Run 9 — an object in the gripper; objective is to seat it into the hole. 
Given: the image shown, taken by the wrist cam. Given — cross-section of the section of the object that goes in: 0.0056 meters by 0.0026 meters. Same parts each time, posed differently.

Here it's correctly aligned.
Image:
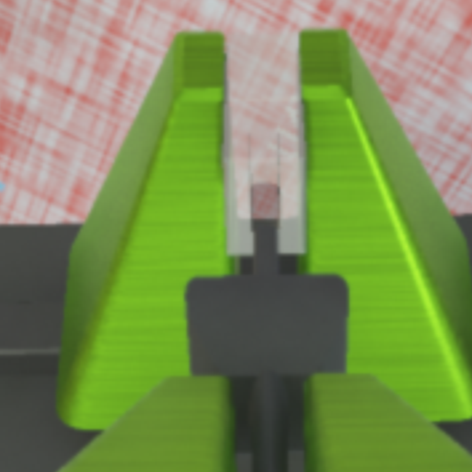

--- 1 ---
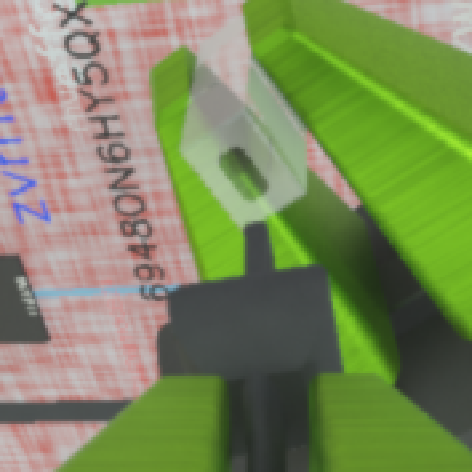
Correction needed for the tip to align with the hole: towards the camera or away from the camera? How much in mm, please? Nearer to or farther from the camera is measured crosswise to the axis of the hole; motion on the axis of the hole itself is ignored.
Towards, 2.2 mm
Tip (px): [259, 243]
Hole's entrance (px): [243, 174]

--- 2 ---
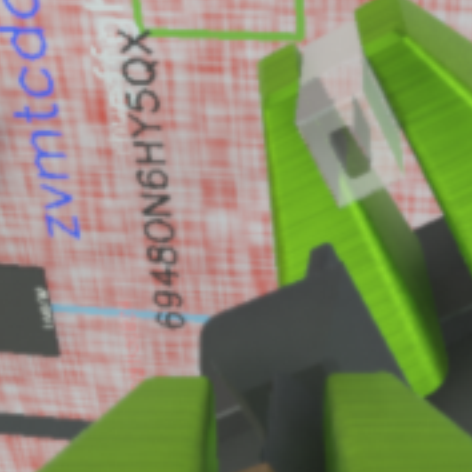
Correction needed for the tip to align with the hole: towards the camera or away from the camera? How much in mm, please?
Towards, 3.7 mm
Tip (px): [330, 265]
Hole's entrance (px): [350, 152]

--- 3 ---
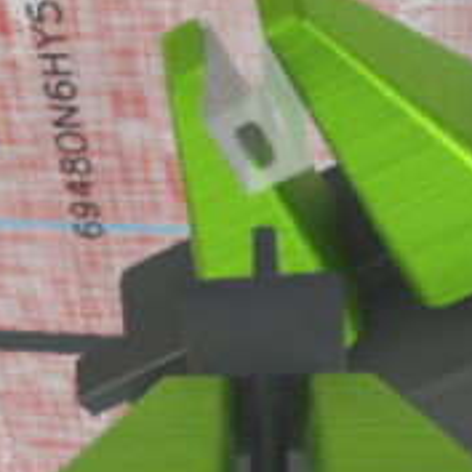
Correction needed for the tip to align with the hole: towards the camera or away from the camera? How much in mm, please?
Away, 2.9 mm
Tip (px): [265, 248]
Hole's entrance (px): [256, 146]

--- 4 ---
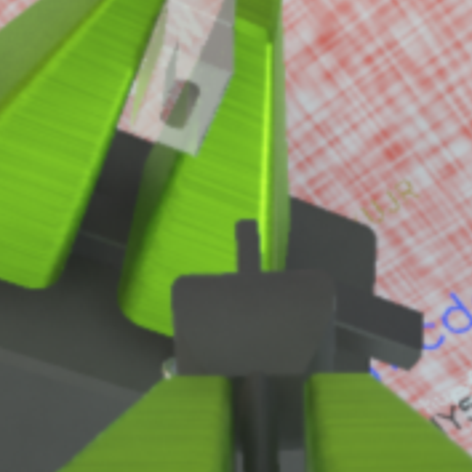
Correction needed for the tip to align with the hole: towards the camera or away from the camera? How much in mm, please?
Towards, 0.1 mm
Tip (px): [247, 240]
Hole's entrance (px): [180, 104]

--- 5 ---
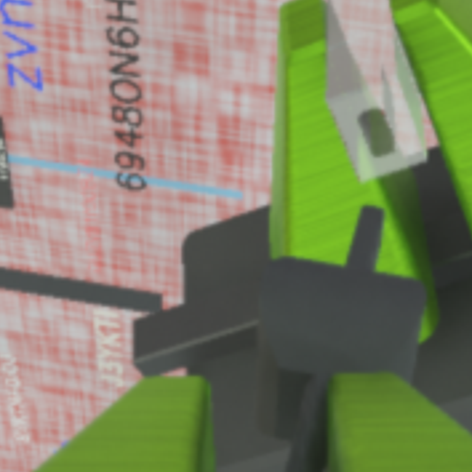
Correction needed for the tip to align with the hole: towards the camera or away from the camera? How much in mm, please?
Away, 3.9 mm
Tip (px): [371, 227]
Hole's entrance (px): [377, 132]

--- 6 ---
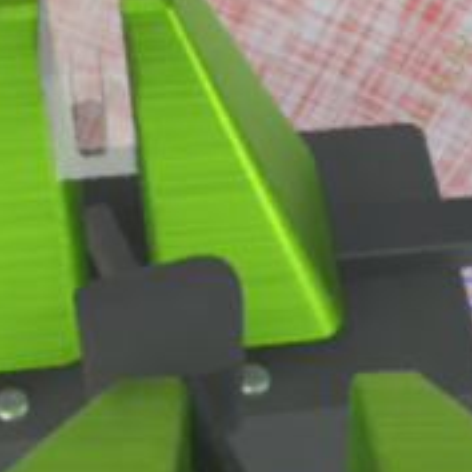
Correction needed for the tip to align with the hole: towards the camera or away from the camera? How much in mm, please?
Towards, 4.0 mm
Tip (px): [97, 226]
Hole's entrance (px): [90, 129]

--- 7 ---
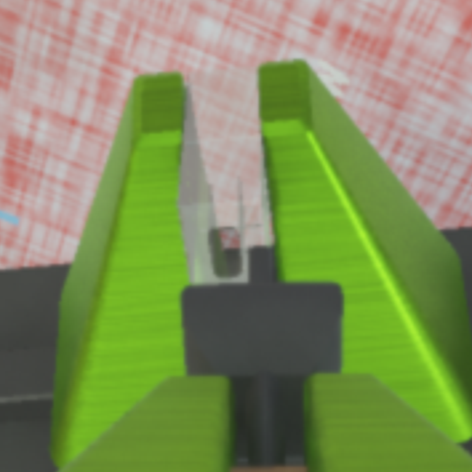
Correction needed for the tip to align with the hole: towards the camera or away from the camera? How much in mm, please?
Away, 0.2 mm
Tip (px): [260, 268]
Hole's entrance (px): [225, 252]
